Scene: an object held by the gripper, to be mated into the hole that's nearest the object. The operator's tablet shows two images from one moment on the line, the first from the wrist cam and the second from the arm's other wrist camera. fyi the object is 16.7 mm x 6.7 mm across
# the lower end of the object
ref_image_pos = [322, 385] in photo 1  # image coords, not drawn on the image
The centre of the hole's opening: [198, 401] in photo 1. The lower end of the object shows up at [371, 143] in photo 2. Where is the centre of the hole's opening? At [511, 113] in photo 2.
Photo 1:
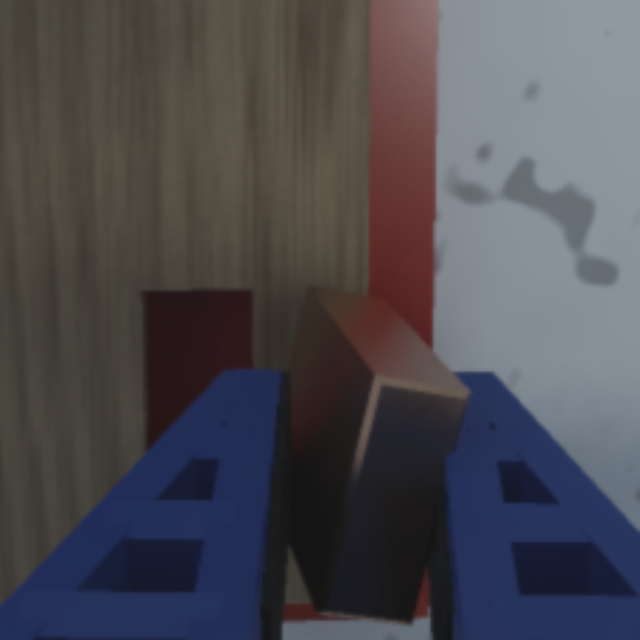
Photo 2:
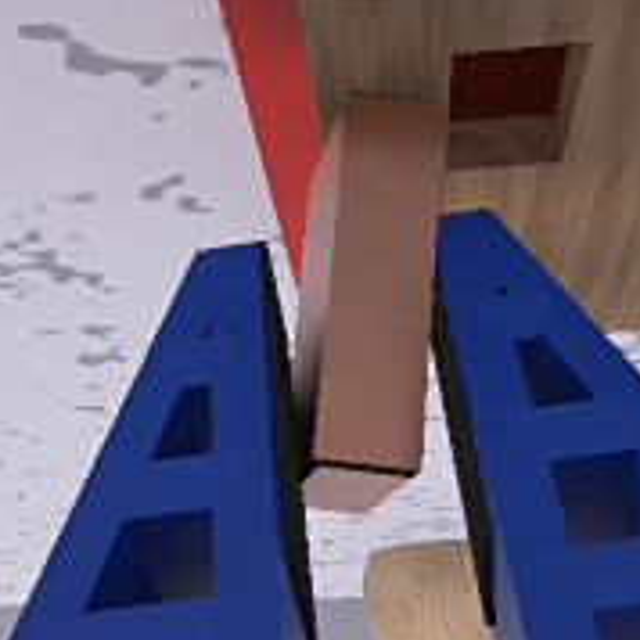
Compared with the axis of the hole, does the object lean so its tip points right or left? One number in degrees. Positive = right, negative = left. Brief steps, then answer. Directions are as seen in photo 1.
Tip at [322, 385]
20 mm back along its center line: [375, 473]
If it were straight, that would be at [333, 474]
The difference has a component of 42.1 px right
At about 14.2 px/mm, that's 42.1 / 14.2 = 3.0 mm
Its back end leans asin(3.0 / 20) = 9° that way, so its tip points left
Final answer: -9

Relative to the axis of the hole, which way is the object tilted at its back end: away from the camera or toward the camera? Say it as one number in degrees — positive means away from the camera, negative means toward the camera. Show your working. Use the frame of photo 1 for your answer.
Tip at [322, 385]
20 mm back along its center line: [375, 473]
If it were straight, that would be at [333, 474]
The difference has a component of 0.4 px away from the camera
At about 13.65 px/mm, that's 0.4 / 13.65 = 0.0 mm
Its back end leans asin(0.0 / 20) = 0° that way
Final answer: 0

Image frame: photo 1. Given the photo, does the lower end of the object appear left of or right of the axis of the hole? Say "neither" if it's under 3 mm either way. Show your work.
Tip at [322, 385], hole at [198, 401]
Gap along the axis ≈ 0.8 mm
Pushed straight in, it lands at [321, 382]
Its miss has a component of 122.9 px right
Scale that way ≈ 11.85 px/mm
Offset = 122.9 / 11.85 = 10.4 mm
Final answer: right

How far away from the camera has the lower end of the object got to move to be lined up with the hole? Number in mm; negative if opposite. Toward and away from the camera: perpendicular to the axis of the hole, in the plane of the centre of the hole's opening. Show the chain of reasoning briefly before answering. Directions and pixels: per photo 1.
Photo 1: tip at [322, 385], hole at [198, 401]
Photo 2: tip at [371, 143], hole at [511, 113]
Let g be the gap along the axis, d the offset away from photo 1's camera, and s the offset to the right in photo 1
s ≈ 10.4 mm
In photo 1 it looks -2.5 mm out along the axis: 0.32 g + 0.94 d - 0.13 s = -2.5
In photo 2 it looks 0.8 mm out along the axis: 0.9 g - 0.44 d - 0.06 s = 0.8
Solving: g = 0.8 mm, d = -1.5 mm
Final answer: 1.5

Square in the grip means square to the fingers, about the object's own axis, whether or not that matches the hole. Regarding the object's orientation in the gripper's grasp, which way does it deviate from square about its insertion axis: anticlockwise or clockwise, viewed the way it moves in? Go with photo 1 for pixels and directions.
Clockwise

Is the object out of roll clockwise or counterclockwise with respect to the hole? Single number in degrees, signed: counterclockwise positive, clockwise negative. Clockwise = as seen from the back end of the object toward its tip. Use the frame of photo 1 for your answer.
-13

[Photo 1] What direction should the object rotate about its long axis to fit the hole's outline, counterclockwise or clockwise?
counterclockwise

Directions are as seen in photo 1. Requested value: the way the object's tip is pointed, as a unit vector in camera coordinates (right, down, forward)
[-0.22, -0.14, 0.97]

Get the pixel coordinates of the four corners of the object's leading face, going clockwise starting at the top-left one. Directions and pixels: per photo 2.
[352, 89], [436, 102], [388, 188], [316, 178]

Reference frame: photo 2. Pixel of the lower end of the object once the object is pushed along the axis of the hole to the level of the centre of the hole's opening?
[371, 133]
